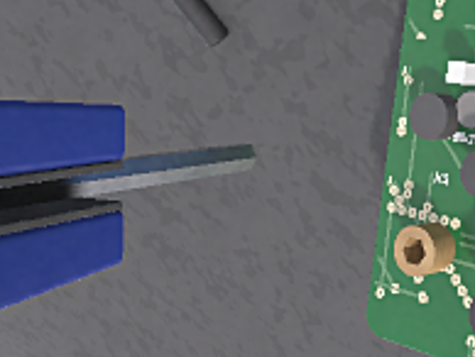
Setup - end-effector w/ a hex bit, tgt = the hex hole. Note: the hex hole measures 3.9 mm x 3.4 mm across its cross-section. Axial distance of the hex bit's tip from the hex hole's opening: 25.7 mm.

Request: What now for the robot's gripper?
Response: Swing the hex bit's back end 4 degrees toward the top of the picture, pivoting on its leading end. Turn it 6 degrees clockwise, as seen from its back end. Shift the hex bit 14 mm toward the bottom of the picture and 3 mm nearer to the camera. Then slide it straight in.
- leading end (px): [247, 156]
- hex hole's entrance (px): [413, 251]
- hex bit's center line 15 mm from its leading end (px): [137, 171]
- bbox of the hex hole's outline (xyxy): [402, 237, 425, 265]
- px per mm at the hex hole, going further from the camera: 6.0
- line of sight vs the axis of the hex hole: 37 degrees
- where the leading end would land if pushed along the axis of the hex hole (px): [385, 150]
